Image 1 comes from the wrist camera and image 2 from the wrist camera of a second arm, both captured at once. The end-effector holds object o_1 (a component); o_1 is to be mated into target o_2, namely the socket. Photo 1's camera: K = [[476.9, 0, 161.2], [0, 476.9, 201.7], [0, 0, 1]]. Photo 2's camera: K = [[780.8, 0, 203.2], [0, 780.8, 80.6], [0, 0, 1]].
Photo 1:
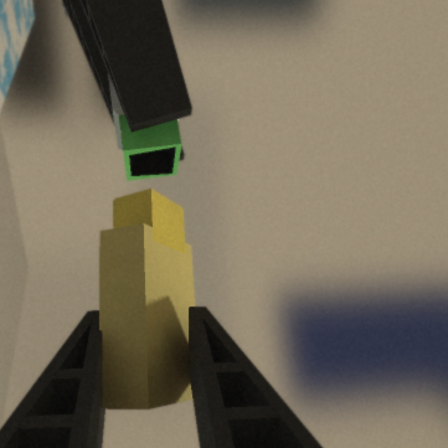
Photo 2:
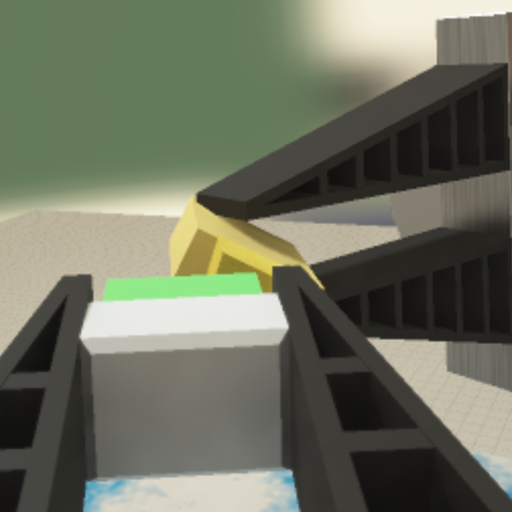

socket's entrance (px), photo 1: (152, 163)
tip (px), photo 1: (147, 201)
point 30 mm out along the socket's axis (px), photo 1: (167, 267)
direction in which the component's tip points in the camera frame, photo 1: [-0.04, -0.95, 0.31]
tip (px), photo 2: (253, 302)
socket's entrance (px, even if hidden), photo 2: (183, 325)
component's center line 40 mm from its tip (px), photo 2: (234, 248)
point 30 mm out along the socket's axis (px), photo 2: (180, 257)
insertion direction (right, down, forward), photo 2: [0.05, 0.12, -0.99]
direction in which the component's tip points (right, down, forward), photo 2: [0.04, 0.02, -1.00]
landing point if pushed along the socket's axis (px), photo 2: (264, 342)
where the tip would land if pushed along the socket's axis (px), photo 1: (140, 147)
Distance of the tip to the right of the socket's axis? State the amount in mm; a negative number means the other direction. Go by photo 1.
-2.6
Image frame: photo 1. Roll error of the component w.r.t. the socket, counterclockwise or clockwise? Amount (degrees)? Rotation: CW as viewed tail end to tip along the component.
counterclockwise, 28 degrees
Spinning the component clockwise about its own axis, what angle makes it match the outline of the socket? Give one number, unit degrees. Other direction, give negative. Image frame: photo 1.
28
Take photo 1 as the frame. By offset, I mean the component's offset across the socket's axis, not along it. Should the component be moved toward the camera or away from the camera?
away from the camera
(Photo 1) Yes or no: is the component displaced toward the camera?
Yes
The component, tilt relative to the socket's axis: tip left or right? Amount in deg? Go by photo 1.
right, 6 degrees
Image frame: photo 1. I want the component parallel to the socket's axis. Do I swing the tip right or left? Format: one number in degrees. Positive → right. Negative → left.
-6
